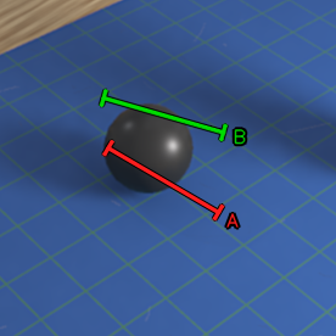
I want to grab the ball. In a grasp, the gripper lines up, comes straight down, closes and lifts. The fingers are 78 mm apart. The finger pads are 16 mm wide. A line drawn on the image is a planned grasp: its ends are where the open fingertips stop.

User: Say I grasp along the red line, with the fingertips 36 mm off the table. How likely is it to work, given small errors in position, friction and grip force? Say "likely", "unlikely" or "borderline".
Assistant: unlikely
